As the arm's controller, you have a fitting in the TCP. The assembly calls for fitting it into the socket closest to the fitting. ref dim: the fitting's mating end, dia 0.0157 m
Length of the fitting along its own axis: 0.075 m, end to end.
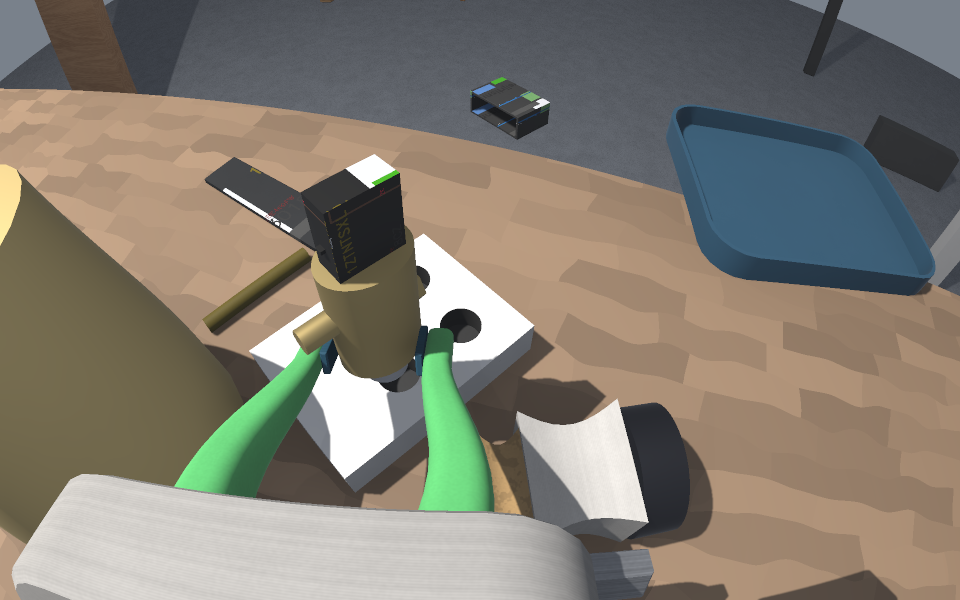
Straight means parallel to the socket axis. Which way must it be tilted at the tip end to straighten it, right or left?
right

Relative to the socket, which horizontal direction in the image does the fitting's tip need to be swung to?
Right

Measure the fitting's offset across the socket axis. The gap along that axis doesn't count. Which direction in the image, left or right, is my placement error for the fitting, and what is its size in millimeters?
Left, 4 mm

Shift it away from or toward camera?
Away

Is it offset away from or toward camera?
Toward

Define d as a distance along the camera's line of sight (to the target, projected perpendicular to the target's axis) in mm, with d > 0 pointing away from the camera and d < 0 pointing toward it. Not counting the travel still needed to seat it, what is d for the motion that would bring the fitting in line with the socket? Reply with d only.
8
